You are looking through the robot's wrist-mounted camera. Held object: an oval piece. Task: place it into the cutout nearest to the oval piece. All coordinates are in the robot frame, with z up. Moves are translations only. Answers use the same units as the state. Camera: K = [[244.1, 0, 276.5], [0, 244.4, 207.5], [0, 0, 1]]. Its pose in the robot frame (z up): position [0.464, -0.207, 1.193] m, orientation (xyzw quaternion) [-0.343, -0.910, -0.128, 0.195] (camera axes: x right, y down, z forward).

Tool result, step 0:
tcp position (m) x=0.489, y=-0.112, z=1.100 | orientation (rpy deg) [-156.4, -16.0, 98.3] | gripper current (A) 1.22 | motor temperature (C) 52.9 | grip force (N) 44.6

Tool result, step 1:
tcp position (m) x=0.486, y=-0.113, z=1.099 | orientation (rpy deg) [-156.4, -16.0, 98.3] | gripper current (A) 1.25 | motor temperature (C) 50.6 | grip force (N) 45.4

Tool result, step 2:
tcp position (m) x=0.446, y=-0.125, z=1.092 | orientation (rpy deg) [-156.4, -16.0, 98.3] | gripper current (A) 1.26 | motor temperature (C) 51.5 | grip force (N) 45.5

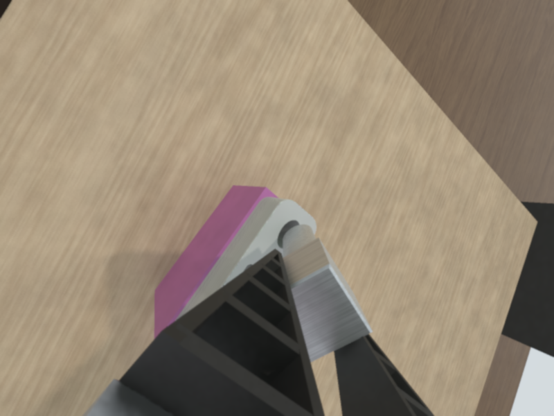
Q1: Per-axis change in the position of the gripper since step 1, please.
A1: x=-0.040, y=-0.012, z=-0.007
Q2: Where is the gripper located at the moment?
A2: x=0.446, y=-0.125, z=1.092
